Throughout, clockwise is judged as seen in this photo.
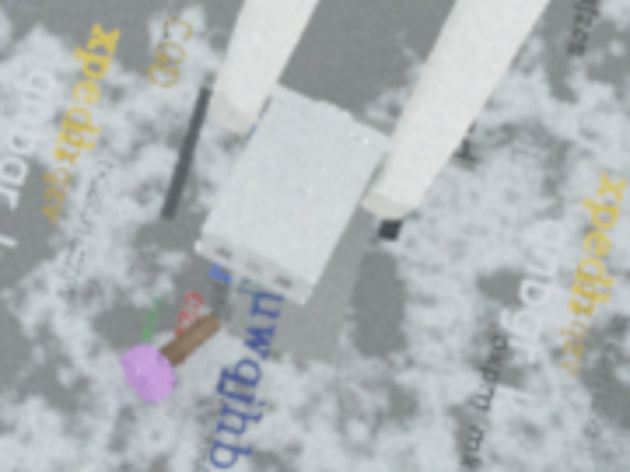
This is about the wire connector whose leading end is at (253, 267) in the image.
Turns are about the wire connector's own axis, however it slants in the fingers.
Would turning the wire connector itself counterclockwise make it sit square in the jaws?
no
